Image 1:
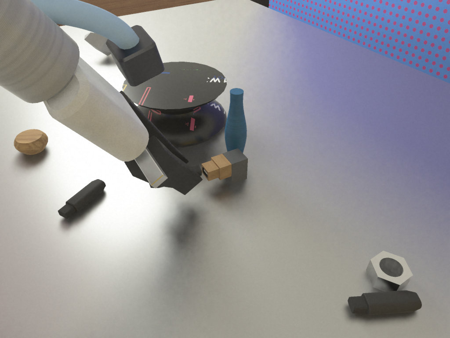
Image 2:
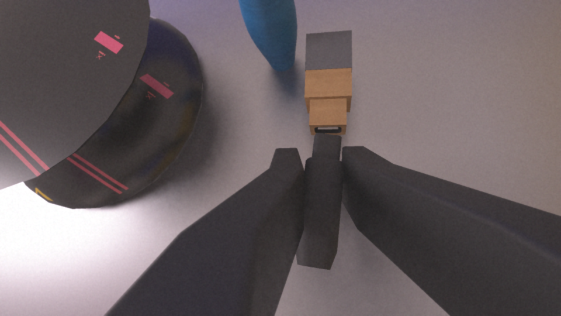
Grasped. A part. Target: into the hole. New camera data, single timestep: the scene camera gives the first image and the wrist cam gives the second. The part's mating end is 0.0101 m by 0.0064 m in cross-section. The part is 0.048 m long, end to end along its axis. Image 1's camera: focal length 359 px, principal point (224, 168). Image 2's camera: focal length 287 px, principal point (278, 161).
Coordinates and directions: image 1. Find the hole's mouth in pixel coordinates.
(204, 172)
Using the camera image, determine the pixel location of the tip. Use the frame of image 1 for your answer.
(200, 170)
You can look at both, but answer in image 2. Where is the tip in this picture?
(327, 137)
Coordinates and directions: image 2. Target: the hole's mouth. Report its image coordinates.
(327, 130)
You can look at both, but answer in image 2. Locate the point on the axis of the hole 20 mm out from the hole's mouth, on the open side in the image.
(327, 178)
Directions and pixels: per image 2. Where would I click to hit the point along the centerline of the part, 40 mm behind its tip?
(316, 243)
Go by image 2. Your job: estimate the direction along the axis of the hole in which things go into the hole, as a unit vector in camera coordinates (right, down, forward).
[0.06, -0.96, 0.27]
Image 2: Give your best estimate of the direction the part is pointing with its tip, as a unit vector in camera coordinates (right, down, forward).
[0.15, -0.94, 0.29]
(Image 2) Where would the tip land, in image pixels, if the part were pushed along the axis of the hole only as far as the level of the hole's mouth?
(327, 125)
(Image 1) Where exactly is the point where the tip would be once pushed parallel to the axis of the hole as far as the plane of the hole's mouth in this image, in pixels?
(204, 168)
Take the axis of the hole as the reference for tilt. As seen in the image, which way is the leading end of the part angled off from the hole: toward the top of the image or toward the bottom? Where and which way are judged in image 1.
bottom
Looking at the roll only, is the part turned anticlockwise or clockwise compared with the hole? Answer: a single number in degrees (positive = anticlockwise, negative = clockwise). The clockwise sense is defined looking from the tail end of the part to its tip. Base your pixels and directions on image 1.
-10.6
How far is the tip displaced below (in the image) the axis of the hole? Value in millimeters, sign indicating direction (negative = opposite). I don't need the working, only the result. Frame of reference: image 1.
-3.6
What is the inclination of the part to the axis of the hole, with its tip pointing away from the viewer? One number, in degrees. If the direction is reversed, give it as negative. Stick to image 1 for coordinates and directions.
-2.1
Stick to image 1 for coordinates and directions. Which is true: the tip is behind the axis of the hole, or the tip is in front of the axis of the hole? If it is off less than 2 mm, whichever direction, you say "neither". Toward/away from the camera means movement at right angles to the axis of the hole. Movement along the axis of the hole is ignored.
In front
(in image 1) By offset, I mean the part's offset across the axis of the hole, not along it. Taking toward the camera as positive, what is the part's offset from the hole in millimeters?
3.4 mm
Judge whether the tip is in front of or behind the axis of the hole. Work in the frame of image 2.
In front
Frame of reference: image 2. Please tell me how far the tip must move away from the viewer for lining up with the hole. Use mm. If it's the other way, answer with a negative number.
5.0
